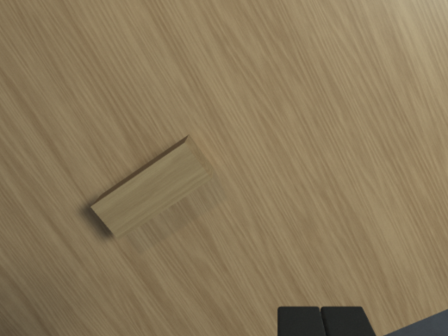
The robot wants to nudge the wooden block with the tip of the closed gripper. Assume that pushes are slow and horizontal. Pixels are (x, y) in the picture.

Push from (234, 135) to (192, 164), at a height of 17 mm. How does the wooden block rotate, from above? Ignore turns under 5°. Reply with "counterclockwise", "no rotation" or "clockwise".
no rotation
